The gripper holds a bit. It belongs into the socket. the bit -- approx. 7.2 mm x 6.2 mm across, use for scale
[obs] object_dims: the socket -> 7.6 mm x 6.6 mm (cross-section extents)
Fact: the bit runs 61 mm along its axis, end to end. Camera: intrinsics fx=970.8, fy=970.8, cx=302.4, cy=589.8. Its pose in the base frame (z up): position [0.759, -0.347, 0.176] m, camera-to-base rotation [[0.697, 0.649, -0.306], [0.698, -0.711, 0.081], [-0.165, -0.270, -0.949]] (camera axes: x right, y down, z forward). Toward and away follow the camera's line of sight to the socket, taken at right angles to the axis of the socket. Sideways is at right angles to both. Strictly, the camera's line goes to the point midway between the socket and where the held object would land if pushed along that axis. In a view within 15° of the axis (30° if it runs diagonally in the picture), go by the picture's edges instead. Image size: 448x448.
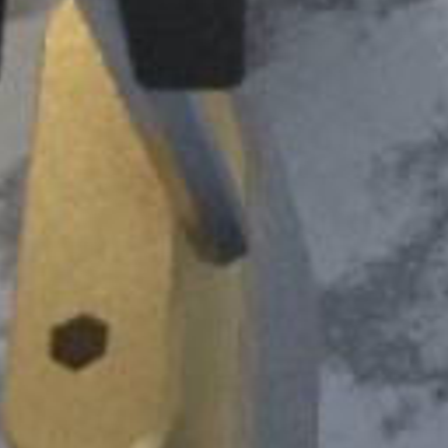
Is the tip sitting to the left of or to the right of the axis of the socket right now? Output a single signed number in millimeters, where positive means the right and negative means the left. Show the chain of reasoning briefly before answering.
Tip at (224, 245), socket at (77, 340)
Gap along the axis ≈ 0.4 mm
Pushed straight in, it lands at (225, 247)
Its miss has a component of 174.4 px to the right
Scale that way ≈ 8.8 px/mm
Offset = 174.4 / 8.8 = 19.8 mm
So: +19.8
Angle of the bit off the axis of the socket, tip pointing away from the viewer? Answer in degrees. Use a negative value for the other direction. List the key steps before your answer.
Tip at (224, 245)
20 mm back along its center line: (164, 103)
If it were straight, that would be at (172, 115)
The difference has a component of 14.8 px away from the viewer
At about 8.41 px/mm, that's 14.8 / 8.41 = 1.8 mm
Its rear end leans asin(1.8 / 20) = 5° that way, so its tip points toward the viewer
So: -5
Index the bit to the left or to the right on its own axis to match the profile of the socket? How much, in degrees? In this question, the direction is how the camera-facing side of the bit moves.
1 deg left
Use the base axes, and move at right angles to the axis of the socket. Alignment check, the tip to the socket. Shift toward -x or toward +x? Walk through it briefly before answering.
Move to the right ≈ -19.8 mm, along [0.29, 0.96, 0.00]
Move away from the viewer ≈ -1.2 mm, along [-0.96, 0.29, 0.00]
x: -19.8 × 0.29 + -1.2 × -0.96 = -4.6 mm
So: -x
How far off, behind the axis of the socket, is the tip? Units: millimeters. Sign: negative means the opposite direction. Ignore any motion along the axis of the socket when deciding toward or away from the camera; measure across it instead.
+1.2
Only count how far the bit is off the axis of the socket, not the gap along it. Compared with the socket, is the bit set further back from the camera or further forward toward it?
Further back
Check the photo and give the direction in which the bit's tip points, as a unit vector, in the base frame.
[0.09, -0.02, -1.00]
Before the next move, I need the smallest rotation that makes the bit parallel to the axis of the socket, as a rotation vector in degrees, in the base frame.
[1, 5, 0]
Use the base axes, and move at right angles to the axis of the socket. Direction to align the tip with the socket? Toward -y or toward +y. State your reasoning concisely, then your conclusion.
Move to the right ≈ -19.8 mm, along [0.29, 0.96, 0.00]
Move away from the viewer ≈ -1.2 mm, along [-0.96, 0.29, 0.00]
y: -19.8 × 0.96 + -1.2 × 0.29 = -19.4 mm
So: -y
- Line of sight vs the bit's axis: 43 deg
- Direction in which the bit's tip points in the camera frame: [0.21, 0.34, 0.92]
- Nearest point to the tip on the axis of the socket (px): (76, 339)
